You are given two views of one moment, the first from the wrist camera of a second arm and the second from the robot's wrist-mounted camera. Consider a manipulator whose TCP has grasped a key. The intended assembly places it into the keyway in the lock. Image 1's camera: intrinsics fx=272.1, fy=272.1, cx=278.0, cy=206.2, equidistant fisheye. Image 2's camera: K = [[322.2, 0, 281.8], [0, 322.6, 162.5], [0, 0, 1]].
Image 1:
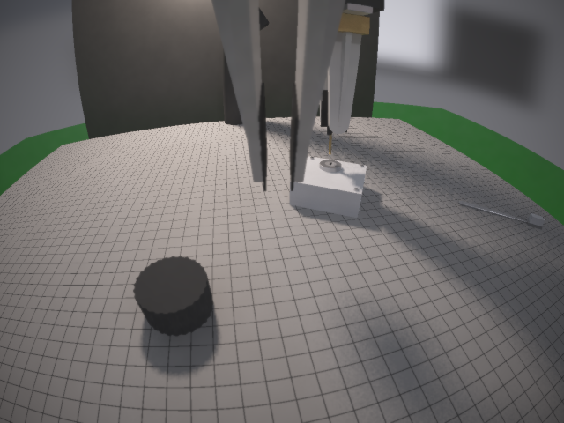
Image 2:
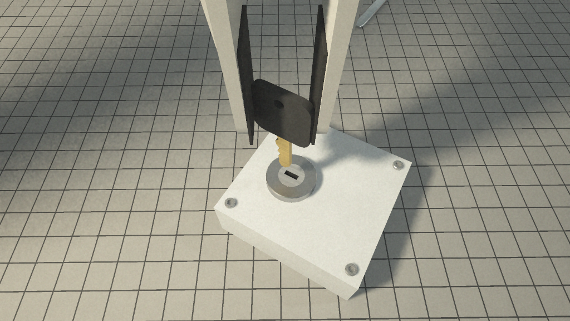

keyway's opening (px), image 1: [330, 163]
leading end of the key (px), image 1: [330, 154]
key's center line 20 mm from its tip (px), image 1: [330, 136]
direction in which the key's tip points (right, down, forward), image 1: [0.04, 0.86, 0.51]
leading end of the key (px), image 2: [284, 164]
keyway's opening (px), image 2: [291, 175]
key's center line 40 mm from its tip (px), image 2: [281, 105]
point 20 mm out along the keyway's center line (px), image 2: [292, 150]
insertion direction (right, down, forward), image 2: [0.00, 0.53, 0.85]
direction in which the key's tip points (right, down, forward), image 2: [0.03, 0.49, 0.87]
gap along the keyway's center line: 9.7 mm
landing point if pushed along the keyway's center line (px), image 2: [284, 175]
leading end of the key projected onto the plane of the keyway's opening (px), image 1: [329, 162]
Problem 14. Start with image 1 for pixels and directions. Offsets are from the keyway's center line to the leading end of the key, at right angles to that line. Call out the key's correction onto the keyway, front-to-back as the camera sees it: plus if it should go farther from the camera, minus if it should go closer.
-2.9 mm
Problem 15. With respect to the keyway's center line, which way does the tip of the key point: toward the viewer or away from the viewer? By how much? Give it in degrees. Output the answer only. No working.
toward, 0.8°
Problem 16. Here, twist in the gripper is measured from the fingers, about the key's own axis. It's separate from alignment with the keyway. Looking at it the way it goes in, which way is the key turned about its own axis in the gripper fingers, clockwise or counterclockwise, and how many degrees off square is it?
31.5° clockwise
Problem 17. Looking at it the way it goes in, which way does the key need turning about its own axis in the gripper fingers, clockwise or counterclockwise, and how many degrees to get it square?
31.5° counterclockwise
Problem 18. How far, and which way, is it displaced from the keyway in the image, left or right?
1.6 mm left
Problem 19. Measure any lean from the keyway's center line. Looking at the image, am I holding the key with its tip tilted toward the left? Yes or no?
No
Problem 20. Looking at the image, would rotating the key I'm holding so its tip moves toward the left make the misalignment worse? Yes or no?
No
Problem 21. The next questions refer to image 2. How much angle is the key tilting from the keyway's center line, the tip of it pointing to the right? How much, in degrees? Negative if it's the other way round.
1.7
